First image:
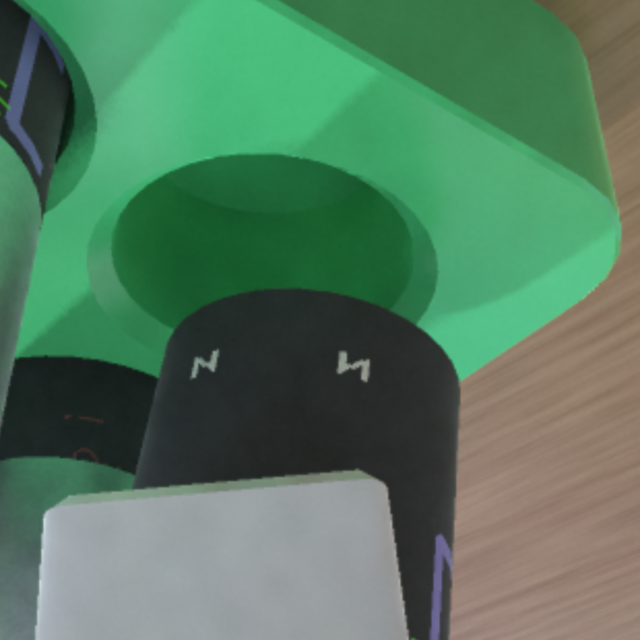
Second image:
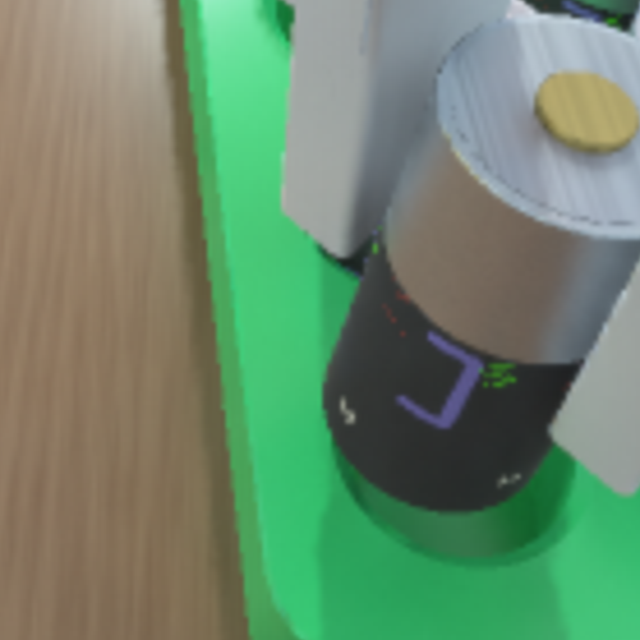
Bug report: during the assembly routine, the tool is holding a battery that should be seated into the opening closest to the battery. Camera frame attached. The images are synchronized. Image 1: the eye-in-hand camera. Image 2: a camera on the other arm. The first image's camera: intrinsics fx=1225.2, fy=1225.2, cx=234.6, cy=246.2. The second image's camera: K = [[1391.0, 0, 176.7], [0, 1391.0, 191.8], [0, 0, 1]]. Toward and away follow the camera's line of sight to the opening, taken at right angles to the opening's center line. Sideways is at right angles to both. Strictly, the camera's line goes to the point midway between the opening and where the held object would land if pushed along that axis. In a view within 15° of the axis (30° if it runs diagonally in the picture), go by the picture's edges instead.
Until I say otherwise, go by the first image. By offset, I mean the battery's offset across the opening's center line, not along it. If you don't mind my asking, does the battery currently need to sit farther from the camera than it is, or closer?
closer
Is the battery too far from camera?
Yes
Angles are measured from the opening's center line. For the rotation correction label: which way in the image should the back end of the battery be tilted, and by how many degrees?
Right, 6°
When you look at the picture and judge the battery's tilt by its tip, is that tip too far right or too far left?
The tip is too far right.
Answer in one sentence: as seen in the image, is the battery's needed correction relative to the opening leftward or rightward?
Its needed correction is leftward.
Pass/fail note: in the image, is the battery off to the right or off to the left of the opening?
Off to the right
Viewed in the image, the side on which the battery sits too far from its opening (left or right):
Right
